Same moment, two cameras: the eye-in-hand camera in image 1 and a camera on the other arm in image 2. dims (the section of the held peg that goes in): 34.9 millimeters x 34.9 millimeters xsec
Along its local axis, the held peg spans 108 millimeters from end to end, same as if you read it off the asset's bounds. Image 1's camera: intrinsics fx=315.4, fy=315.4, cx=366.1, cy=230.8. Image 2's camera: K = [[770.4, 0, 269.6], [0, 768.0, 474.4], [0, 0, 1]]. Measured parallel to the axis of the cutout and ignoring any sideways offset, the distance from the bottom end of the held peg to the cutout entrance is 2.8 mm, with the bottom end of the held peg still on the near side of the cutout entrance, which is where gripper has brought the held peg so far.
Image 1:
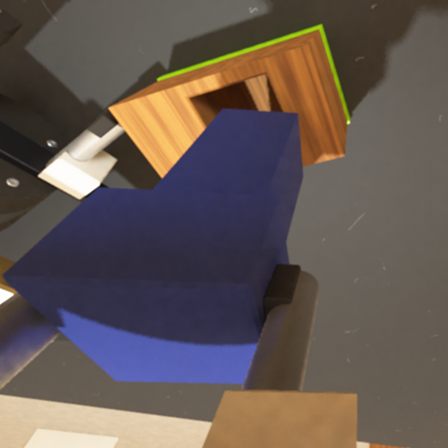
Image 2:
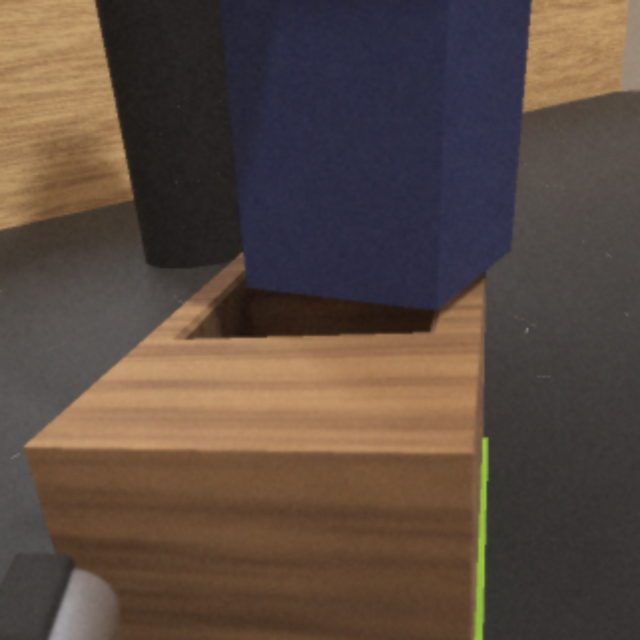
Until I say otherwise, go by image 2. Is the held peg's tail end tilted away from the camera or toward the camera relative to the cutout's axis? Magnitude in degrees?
Toward, 2°
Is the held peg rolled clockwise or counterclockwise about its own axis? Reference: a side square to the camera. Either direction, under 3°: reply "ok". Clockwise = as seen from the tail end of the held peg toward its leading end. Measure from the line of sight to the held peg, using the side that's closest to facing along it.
Clockwise
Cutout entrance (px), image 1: (247, 127)
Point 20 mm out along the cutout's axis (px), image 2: (312, 177)
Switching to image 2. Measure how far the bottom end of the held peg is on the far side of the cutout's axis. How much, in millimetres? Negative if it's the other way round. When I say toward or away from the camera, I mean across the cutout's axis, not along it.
4
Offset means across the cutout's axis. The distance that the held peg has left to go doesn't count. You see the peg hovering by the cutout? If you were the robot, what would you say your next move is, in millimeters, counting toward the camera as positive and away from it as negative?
+4 mm
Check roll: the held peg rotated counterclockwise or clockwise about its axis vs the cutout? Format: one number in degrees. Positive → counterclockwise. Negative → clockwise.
-18
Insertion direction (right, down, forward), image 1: [-0.02, -0.63, 0.78]
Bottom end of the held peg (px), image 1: (266, 145)
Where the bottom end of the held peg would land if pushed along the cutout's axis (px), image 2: (383, 284)
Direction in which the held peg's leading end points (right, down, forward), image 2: [0.08, 0.86, 0.51]
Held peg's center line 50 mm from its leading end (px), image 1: (236, 205)
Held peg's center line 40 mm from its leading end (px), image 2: (381, 6)
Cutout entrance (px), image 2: (323, 296)
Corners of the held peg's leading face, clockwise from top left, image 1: (222, 108), (298, 113), (303, 176), (238, 173)
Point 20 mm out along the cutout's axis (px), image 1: (234, 144)
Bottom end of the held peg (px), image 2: (382, 268)
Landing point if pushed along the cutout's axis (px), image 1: (267, 142)
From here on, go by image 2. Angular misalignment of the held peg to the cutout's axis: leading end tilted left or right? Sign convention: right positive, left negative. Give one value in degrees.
-2
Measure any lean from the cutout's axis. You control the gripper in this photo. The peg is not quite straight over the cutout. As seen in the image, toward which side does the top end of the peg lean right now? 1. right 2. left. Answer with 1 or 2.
1
